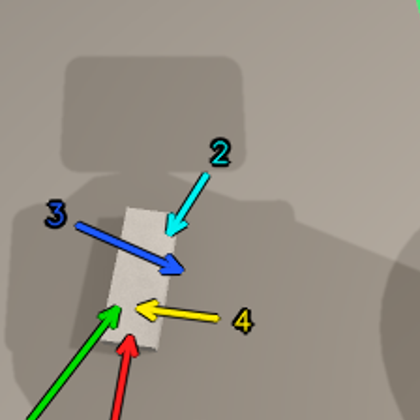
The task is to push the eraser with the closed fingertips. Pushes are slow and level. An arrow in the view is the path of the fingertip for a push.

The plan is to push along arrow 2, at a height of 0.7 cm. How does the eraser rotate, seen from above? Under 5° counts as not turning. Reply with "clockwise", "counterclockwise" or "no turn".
no turn
